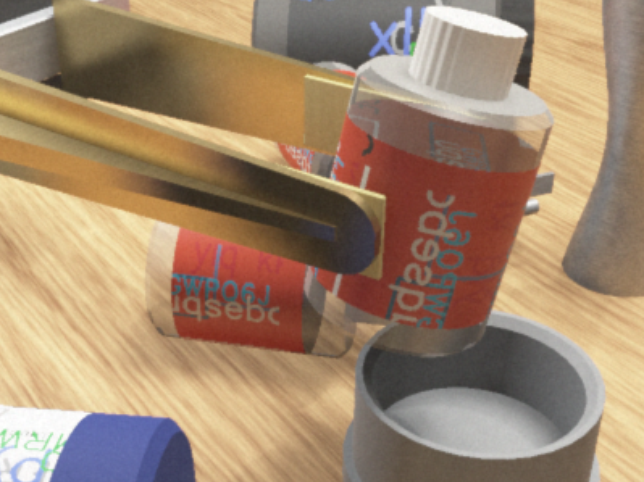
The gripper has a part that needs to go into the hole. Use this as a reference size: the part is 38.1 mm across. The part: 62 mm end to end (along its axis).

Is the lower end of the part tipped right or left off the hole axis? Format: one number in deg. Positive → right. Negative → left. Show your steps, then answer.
Lower end at [391, 313]
50 mm back along its center line: [458, 82]
If it were straight, that would be at [405, 85]
The difference has a component of 52.0 px right
At about 5.44 px/mm, that's 52.0 / 5.44 = 9.6 mm
Its top leans asin(9.6 / 50) = 11° that way, so its lower end points left
=> -11
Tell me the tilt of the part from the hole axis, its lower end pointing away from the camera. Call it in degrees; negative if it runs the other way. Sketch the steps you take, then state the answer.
If it were straight, the part would be seen about 56° from end-on
It's seen about 65° from end-on
Its top leans 65 - 56 = 9° away from the camera, so its lower end points towards the camera
=> -9
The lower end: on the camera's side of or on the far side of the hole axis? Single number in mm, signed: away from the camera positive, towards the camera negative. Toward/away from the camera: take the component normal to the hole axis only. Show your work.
Lower end at [391, 313], hole at [478, 375]
Gap along the axis ≈ 10.2 mm
Pushed straight in, it lands at [389, 353]
Its miss has a component of 13.7 px away from the camera
Scale that way ≈ 2.84 px/mm
Offset = 13.7 / 2.84 = 4.8 mm
=> 4.8
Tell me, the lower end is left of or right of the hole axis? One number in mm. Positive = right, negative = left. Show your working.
Lower end at [391, 313], hole at [478, 375]
Gap along the axis ≈ 10.2 mm
Pushed straight in, it lands at [389, 353]
Its miss has a component of 90.8 px left
Scale that way ≈ 4.84 px/mm
Offset = 90.8 / 4.84 = 18.8 mm
=> -18.8
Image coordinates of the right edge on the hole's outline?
[587, 386]
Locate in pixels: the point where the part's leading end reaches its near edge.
[387, 351]
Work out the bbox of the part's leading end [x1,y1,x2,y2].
[311, 274, 471, 356]
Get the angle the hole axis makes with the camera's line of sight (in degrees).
53
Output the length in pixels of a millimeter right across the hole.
4.9
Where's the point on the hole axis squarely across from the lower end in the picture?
[483, 334]
